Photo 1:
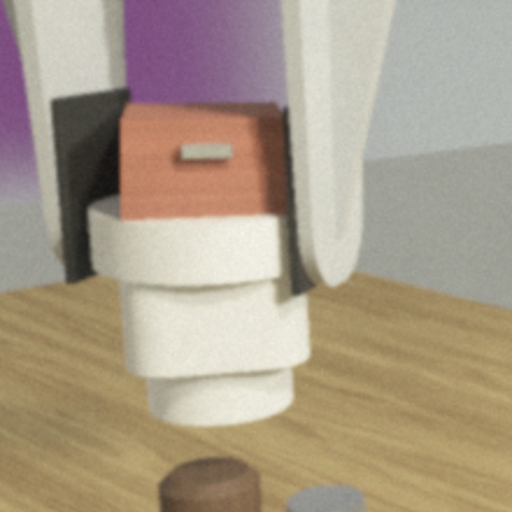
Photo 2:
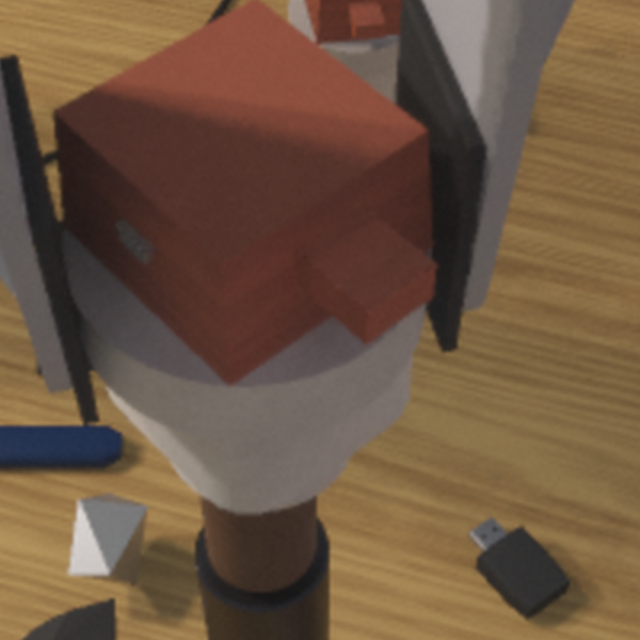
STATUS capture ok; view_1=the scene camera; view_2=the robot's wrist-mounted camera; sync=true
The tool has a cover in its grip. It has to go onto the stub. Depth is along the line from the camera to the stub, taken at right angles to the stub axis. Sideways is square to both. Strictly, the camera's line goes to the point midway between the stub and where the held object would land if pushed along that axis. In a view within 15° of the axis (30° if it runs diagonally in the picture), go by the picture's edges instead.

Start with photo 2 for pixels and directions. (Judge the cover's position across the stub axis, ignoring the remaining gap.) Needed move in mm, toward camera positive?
-6.1 mm
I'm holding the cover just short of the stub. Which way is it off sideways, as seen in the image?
Right.
